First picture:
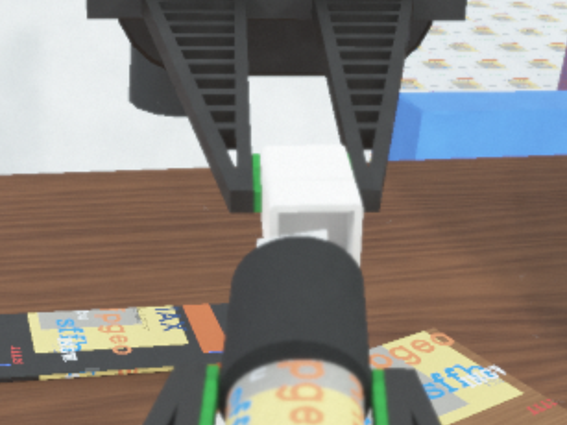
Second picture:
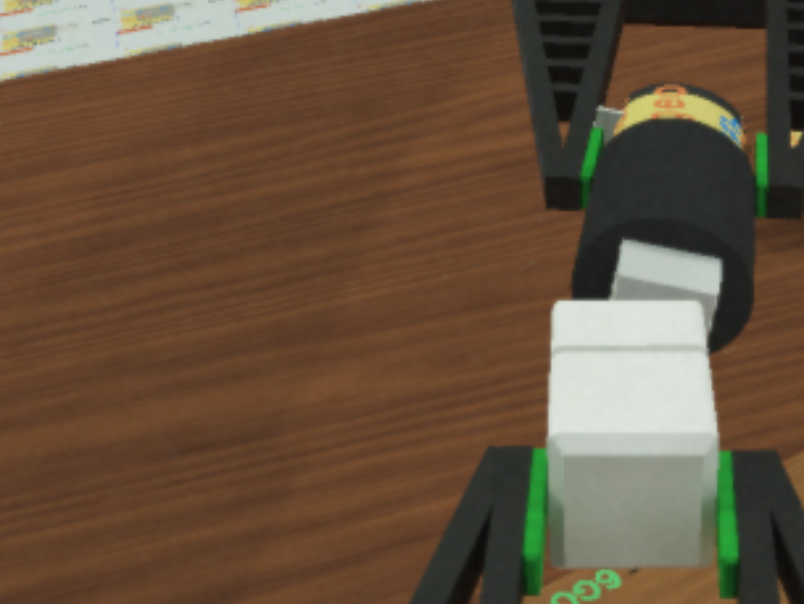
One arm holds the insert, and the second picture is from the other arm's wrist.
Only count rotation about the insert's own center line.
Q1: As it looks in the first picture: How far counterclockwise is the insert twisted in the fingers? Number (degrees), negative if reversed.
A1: 10

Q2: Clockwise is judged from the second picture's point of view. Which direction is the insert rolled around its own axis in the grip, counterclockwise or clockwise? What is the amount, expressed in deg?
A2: 10 degrees clockwise

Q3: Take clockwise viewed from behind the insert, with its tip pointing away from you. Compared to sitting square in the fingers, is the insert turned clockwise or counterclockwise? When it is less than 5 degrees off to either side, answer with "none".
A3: counterclockwise
